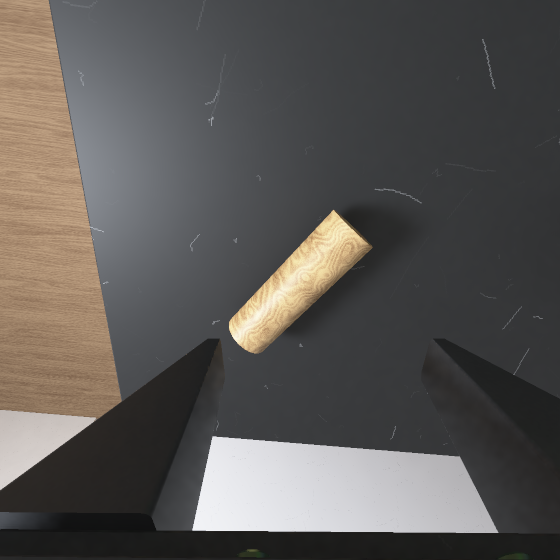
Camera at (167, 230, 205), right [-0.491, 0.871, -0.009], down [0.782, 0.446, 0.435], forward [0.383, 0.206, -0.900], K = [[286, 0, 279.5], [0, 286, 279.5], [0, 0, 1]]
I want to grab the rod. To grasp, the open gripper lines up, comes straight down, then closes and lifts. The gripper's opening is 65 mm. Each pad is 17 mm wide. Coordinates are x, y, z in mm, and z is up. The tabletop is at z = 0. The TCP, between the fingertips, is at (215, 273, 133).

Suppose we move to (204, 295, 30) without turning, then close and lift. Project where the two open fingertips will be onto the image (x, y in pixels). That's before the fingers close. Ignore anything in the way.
(290, 252) and (391, 251)

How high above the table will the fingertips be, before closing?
30 mm

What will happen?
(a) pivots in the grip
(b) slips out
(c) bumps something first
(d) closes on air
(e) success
b

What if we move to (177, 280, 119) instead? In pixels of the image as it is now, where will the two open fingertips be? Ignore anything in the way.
(299, 258) and (501, 257)

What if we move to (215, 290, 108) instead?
(272, 332) and (429, 332)

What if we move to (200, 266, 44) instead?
(252, 232) and (364, 231)

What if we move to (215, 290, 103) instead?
(271, 325) and (423, 325)

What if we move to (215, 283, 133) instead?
(249, 369) and (447, 370)

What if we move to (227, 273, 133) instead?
(207, 383) and (399, 383)

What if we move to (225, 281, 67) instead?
(252, 294) and (370, 294)

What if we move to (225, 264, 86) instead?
(215, 298) and (351, 298)
